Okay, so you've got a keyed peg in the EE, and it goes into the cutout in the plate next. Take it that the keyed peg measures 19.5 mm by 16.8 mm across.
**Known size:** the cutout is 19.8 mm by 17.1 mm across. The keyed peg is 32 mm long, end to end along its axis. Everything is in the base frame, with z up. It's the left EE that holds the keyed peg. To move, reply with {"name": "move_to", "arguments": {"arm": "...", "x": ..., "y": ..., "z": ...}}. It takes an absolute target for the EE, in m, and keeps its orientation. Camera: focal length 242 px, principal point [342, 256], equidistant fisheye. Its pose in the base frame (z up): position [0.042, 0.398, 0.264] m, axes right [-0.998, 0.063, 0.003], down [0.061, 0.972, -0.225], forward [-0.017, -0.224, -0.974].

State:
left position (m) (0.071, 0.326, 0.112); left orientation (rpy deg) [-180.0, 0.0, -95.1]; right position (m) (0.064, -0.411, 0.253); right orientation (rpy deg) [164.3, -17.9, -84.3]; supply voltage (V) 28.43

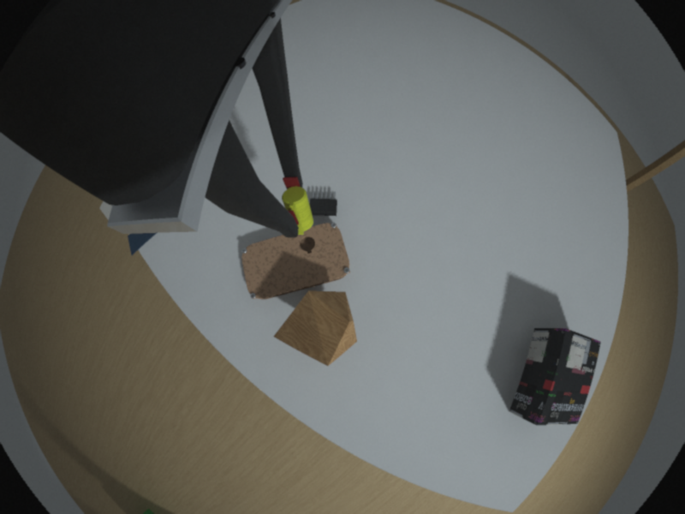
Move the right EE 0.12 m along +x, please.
{"name": "move_to", "arguments": {"arm": "right", "x": 0.184, "y": -0.411, "z": 0.253}}
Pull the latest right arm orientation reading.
[164.3, -17.9, -84.3]
